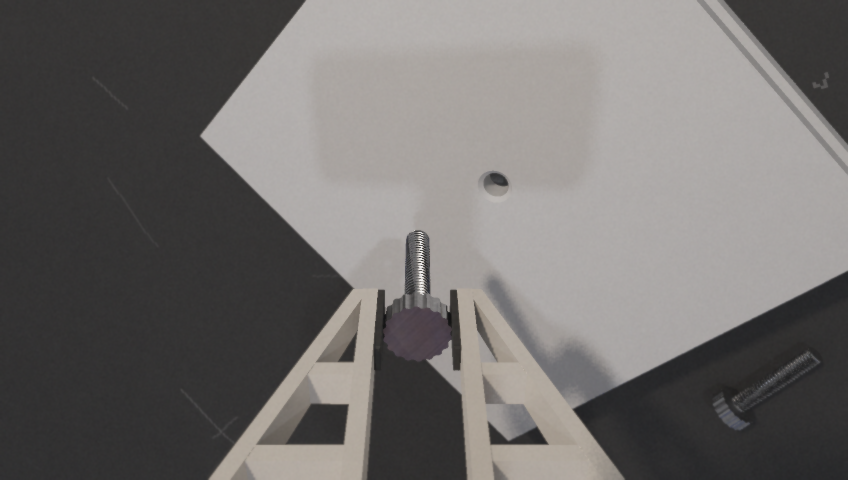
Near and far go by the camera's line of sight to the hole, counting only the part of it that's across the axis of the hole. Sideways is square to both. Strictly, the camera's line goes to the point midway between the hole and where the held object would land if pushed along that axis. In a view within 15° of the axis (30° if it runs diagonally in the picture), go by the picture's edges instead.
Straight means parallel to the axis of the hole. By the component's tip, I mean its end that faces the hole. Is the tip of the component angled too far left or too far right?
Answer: Too far left

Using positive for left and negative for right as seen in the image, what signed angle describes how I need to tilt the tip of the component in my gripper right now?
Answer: -18°

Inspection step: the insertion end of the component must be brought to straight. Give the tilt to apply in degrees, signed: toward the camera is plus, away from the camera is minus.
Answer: 10°

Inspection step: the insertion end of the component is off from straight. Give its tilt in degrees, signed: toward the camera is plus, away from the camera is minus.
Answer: -10°

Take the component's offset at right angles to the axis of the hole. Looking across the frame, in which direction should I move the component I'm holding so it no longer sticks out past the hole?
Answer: To the right.

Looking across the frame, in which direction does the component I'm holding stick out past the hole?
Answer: To the left.

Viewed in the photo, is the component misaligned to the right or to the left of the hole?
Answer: Left
